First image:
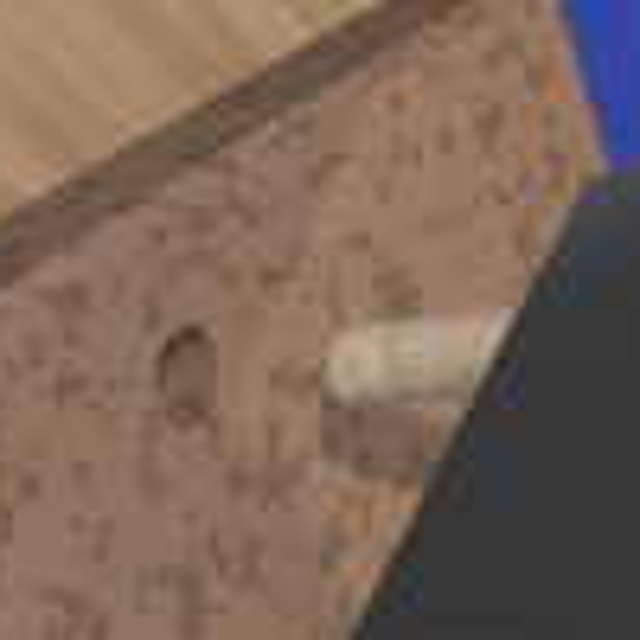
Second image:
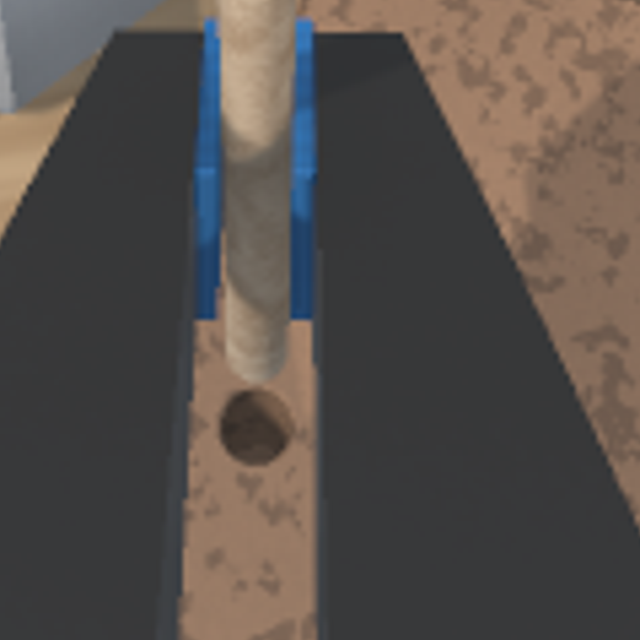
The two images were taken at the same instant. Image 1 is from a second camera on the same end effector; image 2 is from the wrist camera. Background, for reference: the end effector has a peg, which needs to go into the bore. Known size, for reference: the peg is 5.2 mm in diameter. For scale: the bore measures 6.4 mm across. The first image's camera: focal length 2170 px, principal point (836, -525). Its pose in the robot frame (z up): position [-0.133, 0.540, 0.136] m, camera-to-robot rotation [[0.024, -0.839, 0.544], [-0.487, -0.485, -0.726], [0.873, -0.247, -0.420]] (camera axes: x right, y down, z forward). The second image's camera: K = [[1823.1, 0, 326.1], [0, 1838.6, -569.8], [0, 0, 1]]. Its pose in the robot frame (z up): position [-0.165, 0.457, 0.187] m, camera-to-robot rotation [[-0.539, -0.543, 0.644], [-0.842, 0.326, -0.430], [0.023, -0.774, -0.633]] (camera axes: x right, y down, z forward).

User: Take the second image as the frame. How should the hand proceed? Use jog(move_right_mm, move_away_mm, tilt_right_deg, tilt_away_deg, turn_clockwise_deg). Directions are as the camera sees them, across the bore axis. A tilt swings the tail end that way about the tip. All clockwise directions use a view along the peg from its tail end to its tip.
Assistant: jog(-0.1, 0.2, 0, 0, 0)
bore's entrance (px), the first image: (191, 377)
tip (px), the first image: (354, 364)
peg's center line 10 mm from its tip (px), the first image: (473, 353)
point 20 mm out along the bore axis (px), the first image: (417, 355)
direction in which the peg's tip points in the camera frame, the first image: [-0.87, 0.25, 0.42]
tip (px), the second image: (257, 350)
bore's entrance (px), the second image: (256, 424)
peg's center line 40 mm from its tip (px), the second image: (257, 86)
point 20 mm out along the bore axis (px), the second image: (256, 318)
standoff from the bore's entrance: 15 mm
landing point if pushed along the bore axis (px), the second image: (257, 426)
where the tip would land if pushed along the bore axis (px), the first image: (191, 380)
